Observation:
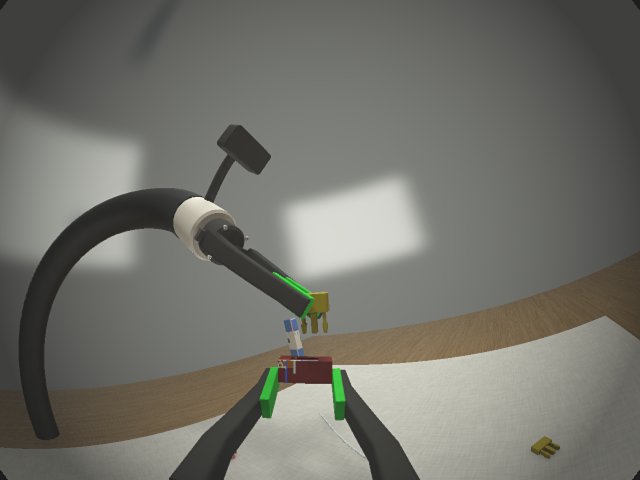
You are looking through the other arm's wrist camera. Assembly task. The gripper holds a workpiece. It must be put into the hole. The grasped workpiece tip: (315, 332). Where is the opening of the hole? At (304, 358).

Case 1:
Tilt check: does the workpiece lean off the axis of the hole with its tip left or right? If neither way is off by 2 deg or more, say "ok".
Right

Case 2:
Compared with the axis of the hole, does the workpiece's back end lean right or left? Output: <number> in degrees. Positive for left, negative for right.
5

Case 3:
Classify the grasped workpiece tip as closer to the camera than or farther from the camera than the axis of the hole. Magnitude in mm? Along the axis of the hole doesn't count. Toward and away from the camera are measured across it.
Unclear from this view: probably between 6.0 mm closer and 9.0 mm farther. A closer look or another angle would help.

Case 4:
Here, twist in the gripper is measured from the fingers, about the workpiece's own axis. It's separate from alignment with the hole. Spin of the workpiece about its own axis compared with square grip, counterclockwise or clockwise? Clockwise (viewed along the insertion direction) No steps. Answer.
Counterclockwise
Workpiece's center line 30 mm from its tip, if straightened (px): (315, 295)
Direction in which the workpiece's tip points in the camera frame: [0.07, 0.97, -0.22]
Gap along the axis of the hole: 21.2 mm
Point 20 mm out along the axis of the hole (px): (304, 334)
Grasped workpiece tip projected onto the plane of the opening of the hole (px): (315, 359)

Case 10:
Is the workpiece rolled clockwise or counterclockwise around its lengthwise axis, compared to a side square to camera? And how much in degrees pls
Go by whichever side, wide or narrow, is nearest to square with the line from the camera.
Clockwise, 11 deg
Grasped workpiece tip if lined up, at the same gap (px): (304, 332)

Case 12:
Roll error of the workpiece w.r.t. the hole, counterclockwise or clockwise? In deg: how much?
Clockwise, 9 deg
